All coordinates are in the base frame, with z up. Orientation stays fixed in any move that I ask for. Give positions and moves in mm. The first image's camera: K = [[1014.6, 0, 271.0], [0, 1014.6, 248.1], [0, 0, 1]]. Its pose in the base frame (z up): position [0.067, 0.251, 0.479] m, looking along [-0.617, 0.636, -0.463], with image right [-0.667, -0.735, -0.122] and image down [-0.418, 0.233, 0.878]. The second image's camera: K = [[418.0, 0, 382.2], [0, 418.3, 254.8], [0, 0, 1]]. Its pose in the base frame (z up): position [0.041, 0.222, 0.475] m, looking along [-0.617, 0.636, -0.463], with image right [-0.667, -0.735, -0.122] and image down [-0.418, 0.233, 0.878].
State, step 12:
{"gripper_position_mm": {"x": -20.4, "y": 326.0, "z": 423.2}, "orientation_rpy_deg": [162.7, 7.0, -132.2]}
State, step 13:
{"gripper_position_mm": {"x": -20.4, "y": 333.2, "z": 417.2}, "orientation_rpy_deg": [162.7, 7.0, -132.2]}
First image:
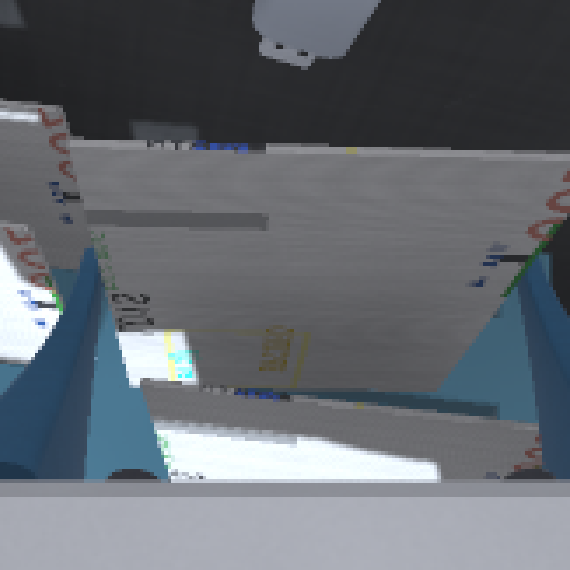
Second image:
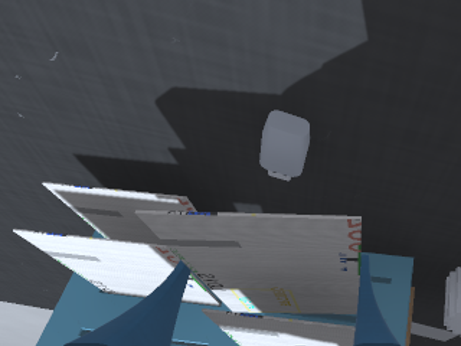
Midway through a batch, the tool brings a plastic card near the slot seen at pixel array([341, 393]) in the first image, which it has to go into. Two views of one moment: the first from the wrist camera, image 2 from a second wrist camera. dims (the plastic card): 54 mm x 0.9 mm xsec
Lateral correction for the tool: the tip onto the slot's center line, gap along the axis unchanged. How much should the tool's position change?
{"x": -6.9, "y": -7.6, "z": -1.1}
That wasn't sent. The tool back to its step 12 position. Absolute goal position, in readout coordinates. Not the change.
{"x": -20.4, "y": 326.0, "z": 423.2}
